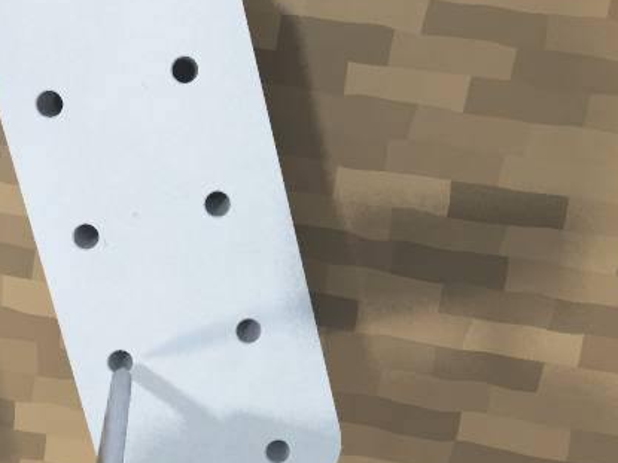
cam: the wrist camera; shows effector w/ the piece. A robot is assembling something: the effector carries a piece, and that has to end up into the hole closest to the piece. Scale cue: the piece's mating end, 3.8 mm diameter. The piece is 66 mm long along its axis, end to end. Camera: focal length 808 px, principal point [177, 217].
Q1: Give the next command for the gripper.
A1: Shift the piece 1 mm to the left. Then guide it straight in.
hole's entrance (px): [120, 362]
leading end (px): [123, 368]
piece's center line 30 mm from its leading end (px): [113, 438]
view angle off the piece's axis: 20°
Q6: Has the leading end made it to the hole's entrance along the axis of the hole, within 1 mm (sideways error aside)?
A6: no
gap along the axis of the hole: 3 mm
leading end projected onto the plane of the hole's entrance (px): [124, 362]
